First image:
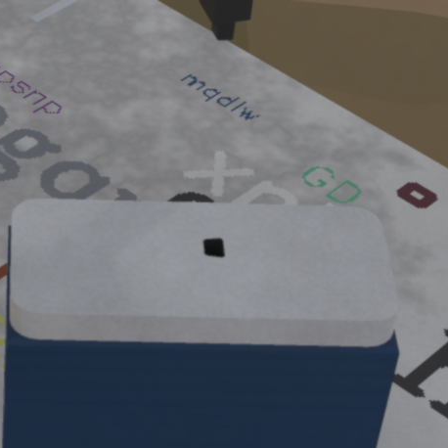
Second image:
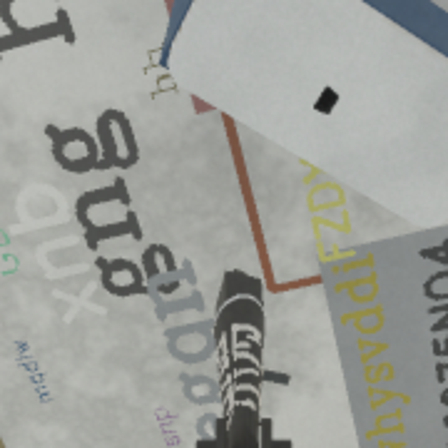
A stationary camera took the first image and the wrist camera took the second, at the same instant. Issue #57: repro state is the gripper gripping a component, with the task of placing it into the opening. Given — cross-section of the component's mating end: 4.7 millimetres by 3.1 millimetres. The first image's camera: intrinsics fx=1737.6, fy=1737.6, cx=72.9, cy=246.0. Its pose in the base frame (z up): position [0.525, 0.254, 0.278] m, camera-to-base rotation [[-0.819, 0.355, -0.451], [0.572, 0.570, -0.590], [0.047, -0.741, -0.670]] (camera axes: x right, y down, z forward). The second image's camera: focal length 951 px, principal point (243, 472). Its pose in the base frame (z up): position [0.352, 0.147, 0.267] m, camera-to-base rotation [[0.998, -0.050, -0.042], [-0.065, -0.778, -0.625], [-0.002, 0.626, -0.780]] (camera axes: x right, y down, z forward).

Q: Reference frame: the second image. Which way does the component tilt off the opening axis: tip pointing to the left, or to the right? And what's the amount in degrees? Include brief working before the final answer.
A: Tip at (238, 279)
50 mm back along its center line: (242, 423)
If it were straight, that would be at (236, 427)
The difference has a component of 6.5 px to the right
At about 6.31 px/mm, that's 6.5 / 6.31 = 1.0 mm
Its back end leans asin(1.0 / 50) = 1° that way, so its tip points to the left
Final answer: 1° left
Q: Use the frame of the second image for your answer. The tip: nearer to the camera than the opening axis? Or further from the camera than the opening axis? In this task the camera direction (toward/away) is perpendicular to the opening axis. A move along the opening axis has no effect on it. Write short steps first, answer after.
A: The second image: tip at (238, 279), opening at (326, 101)
The first image: tip at (221, 33), opening at (213, 247)
Let g be the gap along the axis, d the offset away from the second image's camera, and s the offset to the right in the second image
s ≈ -20.4 mm
In the second image it looks 28.1 mm out along the axis: 0.31 g + 0.94 d + 0.15 s = 28.1
In the first image it looks 39.1 mm out along the axis: 0.75 g + 0.47 d - 0.47 s = 39.1
Solving: g = 23.4 mm, d = 25.4 mm
Final answer: Further
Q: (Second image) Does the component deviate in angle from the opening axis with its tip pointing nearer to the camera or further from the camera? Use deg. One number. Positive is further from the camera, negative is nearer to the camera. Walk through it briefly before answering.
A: Tip at (238, 279)
50 mm back along its center line: (242, 423)
If it were straight, that would be at (236, 427)
The difference has a component of 3.4 px nearer to the camera
At about 5.15 px/mm, that's 3.4 / 5.15 = 0.7 mm
Its back end leans asin(0.7 / 50) = 1° that way, so its tip points further from the camera
Final answer: 1
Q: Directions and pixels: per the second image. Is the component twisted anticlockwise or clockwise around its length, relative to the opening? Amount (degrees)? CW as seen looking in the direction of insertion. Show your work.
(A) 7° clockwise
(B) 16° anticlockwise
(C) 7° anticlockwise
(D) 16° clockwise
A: Across its tip, its midline runs from (230, 278) to (245, 281)
Matched to the opening, that would run from (231, 276) to (244, 283)
So it's rolled about 16° anticlockwise
Final answer: B
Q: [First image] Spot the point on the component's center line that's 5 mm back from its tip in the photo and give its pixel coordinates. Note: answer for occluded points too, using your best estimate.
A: (224, 11)
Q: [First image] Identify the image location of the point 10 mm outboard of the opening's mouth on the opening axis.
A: (219, 205)
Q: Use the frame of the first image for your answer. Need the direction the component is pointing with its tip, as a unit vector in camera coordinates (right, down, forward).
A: [-0.04, 0.73, 0.69]
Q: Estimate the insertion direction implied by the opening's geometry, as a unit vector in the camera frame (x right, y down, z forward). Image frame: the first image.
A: [-0.05, 0.74, 0.67]
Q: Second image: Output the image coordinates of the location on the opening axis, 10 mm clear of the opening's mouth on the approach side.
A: (330, 117)
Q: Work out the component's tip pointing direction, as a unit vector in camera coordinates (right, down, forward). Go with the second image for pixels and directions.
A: [-0.02, -0.61, 0.79]
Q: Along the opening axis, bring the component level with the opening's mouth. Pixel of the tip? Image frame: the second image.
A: (238, 229)
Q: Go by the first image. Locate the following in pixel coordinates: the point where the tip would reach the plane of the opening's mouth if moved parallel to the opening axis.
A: (209, 134)
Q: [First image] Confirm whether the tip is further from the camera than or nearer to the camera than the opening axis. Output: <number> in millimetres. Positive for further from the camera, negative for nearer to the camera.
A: 32.4
